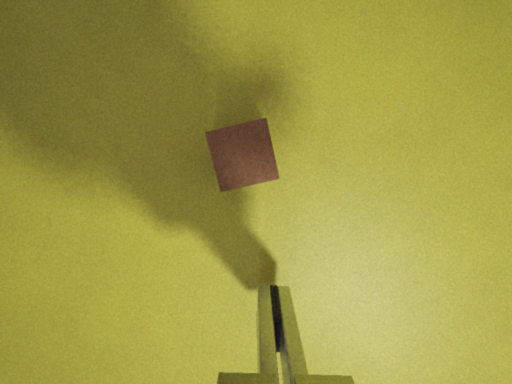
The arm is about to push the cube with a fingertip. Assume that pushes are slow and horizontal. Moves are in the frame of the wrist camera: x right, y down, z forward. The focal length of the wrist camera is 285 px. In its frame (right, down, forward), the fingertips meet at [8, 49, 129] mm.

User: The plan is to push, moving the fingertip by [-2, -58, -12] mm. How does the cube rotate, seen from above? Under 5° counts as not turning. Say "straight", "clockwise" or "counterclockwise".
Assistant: counterclockwise

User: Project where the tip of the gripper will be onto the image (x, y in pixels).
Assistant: [270, 168]

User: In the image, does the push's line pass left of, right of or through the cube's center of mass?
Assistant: Right of it
